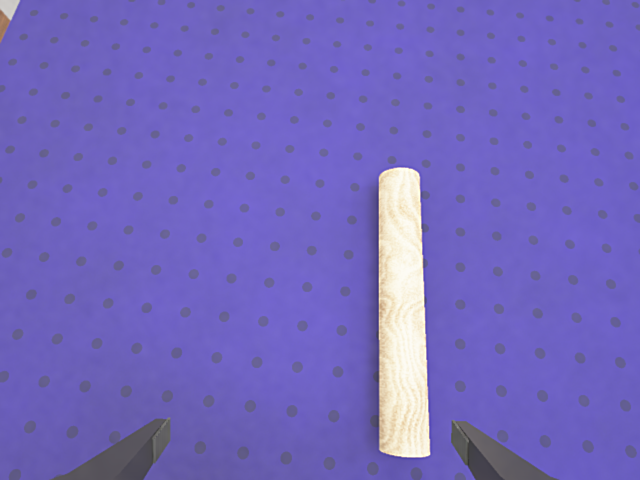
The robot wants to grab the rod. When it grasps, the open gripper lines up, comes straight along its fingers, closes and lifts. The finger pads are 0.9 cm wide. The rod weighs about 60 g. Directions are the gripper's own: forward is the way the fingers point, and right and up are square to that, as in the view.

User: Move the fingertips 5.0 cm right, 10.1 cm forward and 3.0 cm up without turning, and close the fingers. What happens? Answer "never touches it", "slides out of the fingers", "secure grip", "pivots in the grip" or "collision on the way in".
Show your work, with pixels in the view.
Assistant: Open fingertips: [310, 298] and [475, 300]
Their height above the table: 1.3 cm
Way in: clear.
The fingers overlap it by 1.7 cm from their tips.
Width at the pads: 2.6 cm
Once gripped, the pads press on it head-on.
Weight: about 60 g
Center of mass: [401, 299]
The pads can hold that.
Answer: secure grip
